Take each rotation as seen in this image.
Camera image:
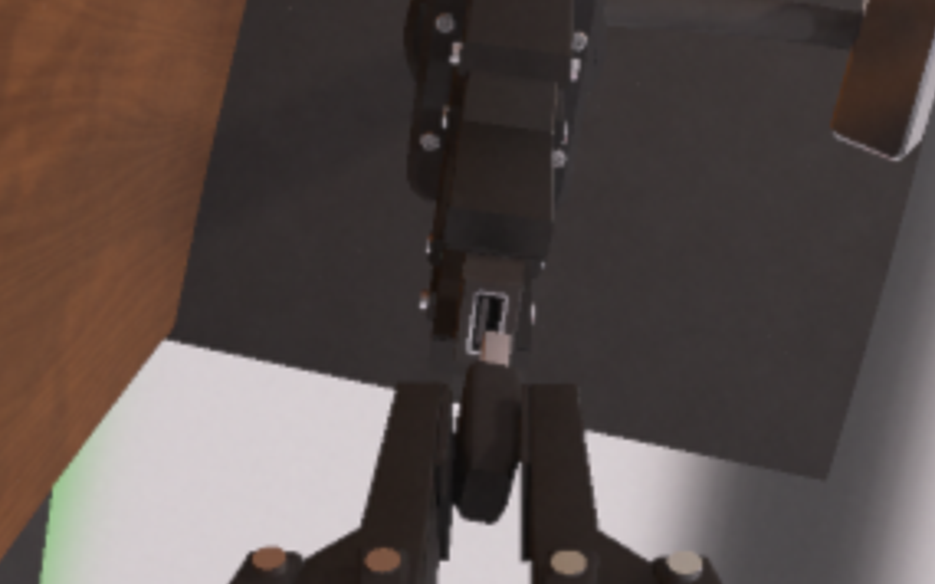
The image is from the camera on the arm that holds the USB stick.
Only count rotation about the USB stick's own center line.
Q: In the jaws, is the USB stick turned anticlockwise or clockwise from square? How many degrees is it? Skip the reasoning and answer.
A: Clockwise, 12°

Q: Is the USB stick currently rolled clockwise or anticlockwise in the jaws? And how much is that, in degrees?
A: Clockwise, 12°
